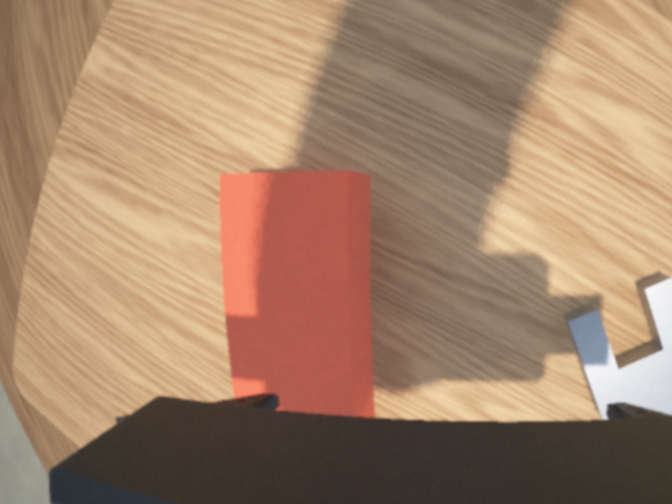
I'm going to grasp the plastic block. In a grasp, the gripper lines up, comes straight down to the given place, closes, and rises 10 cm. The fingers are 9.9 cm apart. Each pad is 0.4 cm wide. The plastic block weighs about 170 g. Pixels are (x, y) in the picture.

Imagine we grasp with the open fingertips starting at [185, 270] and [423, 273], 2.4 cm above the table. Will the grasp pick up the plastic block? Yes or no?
Yes
